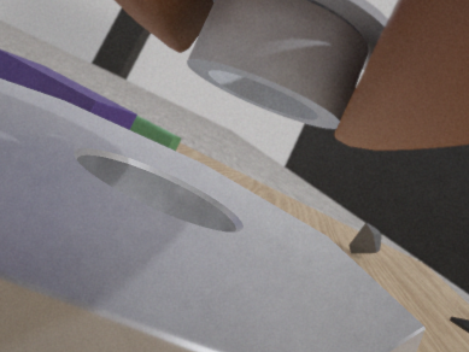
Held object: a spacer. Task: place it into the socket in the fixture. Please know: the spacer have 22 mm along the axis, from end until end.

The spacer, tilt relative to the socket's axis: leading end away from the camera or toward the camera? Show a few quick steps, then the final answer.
Leading end at (263, 96)
20 mm back along its center line: (293, 22)
If it were straight, that would be at (298, 22)
The difference has a component of 2.0 px away from the camera
At about 1.0 px/mm, that's 2.0 / 1.0 = 2.0 mm
Its back end leans asin(2.0 / 20) = 6° that way, so its leading end points toward the camera
Final answer: Toward
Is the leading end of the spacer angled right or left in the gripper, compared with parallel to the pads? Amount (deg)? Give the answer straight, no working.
Right, 7°
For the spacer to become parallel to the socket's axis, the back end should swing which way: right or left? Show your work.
Leading end at (263, 96)
20 mm back along its center line: (293, 22)
If it were straight, that would be at (298, 22)
The difference has a component of 3.7 px left
At about 4.04 px/mm, that's 3.7 / 4.04 = 0.9 mm
Its back end leans asin(0.9 / 20) = 3° that way, so its leading end points right
Final answer: Right
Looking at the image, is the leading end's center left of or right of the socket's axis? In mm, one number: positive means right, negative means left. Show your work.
Leading end at (263, 96), socket at (161, 187)
Gap along the axis ≈ 31.2 mm
Pushed straight in, it lands at (204, 218)
Its miss has a component of 51.7 px right
Scale that way ≈ 4.15 px/mm
Offset = 51.7 / 4.15 = 12.5 mm
Final answer: +12.5
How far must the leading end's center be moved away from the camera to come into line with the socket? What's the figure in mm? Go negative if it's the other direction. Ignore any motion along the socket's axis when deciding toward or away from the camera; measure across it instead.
+11.7
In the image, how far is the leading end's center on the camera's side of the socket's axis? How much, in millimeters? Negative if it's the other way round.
+11.7
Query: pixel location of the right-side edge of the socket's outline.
(238, 223)
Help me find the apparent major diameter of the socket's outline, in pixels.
174 px
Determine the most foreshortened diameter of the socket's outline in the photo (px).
35 px
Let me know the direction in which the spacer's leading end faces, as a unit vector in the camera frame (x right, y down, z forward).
[-0.38, 0.90, -0.23]
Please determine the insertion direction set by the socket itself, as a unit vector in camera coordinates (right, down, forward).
[-0.43, 0.89, -0.14]
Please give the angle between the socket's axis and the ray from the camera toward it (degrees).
79°
